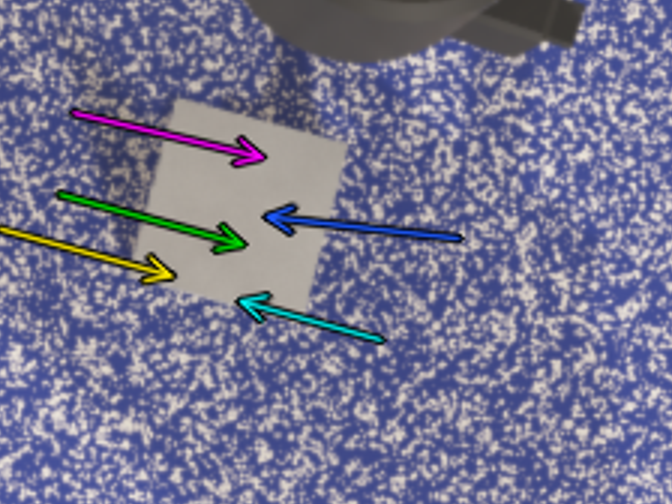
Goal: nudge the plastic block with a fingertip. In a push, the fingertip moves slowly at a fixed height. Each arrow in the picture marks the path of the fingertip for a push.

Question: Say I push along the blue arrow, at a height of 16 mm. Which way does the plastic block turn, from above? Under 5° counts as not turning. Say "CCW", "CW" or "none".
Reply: none
